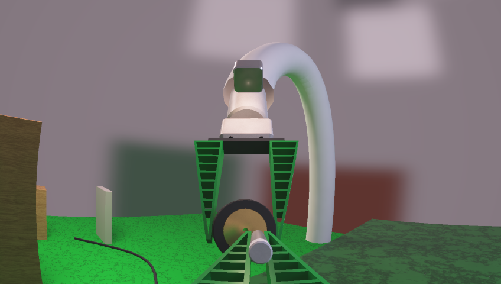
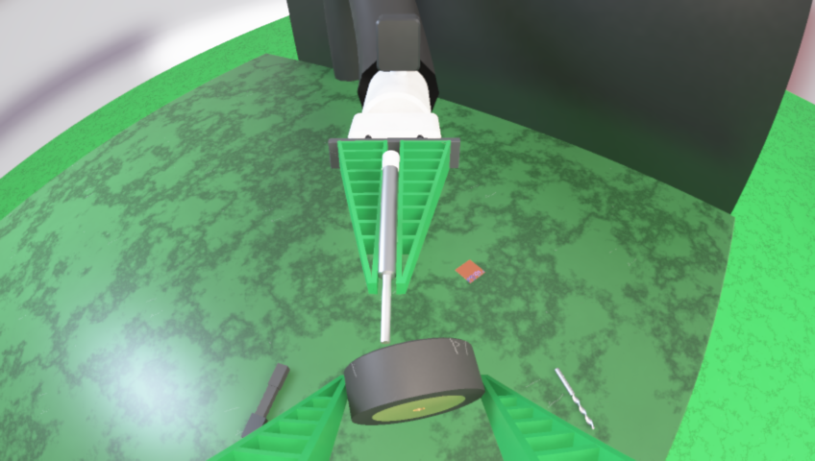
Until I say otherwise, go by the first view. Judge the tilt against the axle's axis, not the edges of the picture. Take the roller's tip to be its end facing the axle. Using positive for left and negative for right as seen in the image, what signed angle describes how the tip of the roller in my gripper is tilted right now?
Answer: -11.5°
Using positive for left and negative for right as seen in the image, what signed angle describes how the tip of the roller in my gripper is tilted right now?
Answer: -11.5°
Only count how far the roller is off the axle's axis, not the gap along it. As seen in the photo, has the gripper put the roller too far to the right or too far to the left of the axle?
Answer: It has put it too far to the left.
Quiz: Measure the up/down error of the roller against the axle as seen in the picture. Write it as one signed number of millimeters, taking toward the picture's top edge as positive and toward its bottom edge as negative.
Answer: +1.3 mm
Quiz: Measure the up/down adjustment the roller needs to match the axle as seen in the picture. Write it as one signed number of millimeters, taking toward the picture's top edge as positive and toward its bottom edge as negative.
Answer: -1.3 mm
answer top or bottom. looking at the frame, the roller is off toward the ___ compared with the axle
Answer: top
